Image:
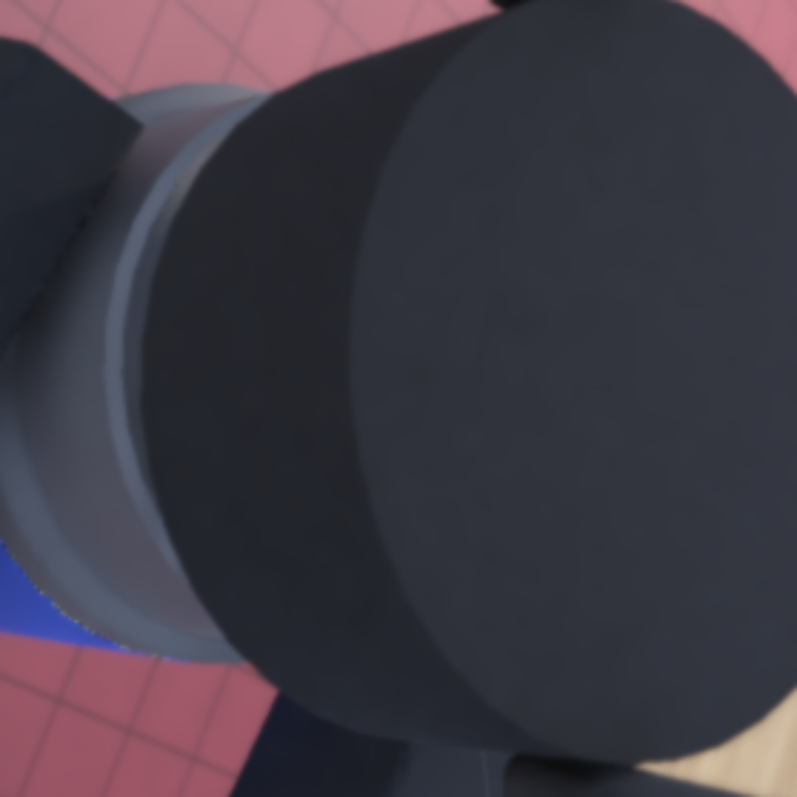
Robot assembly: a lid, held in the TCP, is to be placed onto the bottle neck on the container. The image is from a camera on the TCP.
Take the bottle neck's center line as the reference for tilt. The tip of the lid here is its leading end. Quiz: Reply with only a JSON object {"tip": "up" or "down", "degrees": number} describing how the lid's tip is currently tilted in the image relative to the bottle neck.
{"tip": "down", "degrees": 3}

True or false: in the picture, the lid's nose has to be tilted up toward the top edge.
True

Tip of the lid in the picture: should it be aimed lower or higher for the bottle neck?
higher

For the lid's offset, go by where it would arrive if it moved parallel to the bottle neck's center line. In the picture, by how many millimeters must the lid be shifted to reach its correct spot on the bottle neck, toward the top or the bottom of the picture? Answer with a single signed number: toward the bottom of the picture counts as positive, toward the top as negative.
-2.3 mm

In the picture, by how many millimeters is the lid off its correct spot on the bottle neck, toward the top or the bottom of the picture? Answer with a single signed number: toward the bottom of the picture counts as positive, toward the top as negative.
+2.3 mm

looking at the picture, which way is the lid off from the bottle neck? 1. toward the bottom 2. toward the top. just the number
1

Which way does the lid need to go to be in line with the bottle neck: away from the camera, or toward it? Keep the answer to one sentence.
It needs to go away from the camera.

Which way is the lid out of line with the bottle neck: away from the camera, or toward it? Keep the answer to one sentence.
It is out of line toward the camera.

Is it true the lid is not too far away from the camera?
Yes
